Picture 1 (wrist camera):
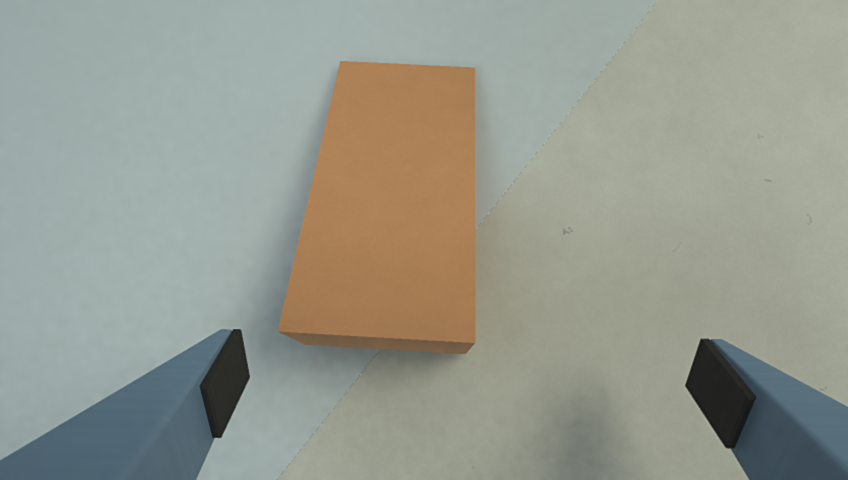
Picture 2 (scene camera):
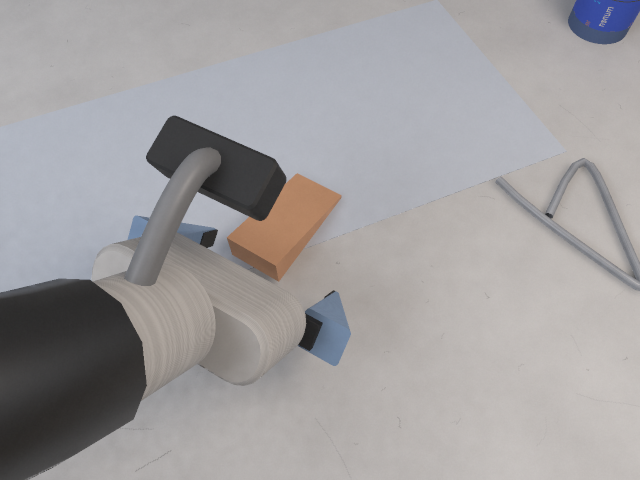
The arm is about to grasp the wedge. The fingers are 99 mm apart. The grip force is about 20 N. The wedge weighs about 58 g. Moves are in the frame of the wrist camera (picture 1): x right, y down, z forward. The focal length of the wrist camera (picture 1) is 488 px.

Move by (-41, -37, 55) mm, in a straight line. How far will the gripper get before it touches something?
About 48 mm
